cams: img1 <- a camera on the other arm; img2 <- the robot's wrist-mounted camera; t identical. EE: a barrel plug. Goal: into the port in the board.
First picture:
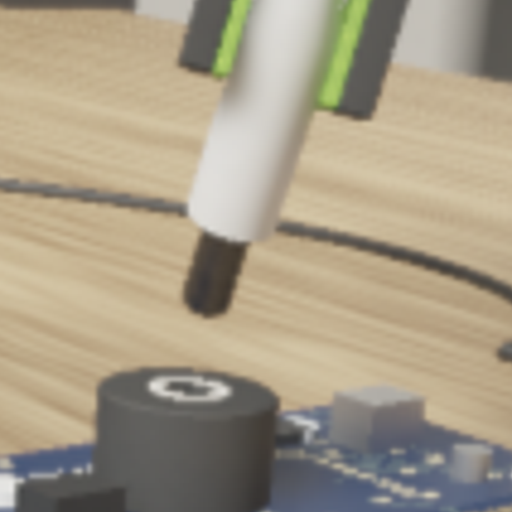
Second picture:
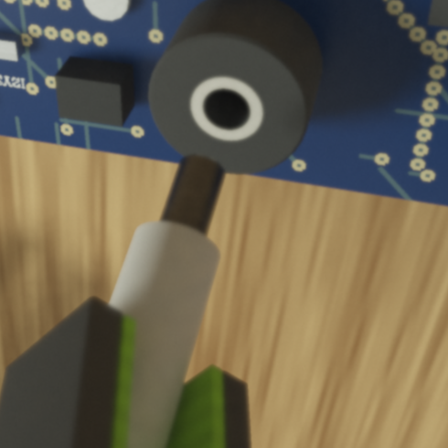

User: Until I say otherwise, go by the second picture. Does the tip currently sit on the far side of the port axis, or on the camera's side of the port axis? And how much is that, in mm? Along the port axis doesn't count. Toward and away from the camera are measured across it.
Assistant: Far side, 2 mm
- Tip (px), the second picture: [204, 163]
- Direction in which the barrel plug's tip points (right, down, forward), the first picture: [-0.25, 0.78, 0.57]
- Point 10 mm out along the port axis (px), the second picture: [206, 155]

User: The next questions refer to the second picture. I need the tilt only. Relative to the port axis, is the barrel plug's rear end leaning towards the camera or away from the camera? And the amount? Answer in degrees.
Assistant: Away, 19°

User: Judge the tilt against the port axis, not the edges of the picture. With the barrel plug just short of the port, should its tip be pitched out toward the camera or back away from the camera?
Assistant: Back away from the camera
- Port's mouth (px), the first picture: [188, 388]
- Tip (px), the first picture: [202, 309]
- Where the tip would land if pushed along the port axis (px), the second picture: [222, 120]
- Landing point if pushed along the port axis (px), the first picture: [195, 393]
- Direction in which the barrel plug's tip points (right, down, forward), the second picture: [0.27, -0.81, 0.51]
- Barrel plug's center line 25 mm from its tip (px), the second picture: [138, 366]
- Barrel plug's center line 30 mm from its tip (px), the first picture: [284, 49]
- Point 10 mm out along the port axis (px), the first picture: [196, 298]
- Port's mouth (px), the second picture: [226, 109]

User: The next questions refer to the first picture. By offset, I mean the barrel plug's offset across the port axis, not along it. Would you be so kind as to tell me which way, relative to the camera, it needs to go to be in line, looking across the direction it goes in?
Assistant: Away from the camera

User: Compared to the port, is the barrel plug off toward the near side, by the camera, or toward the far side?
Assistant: Toward the near side, 2 mm.
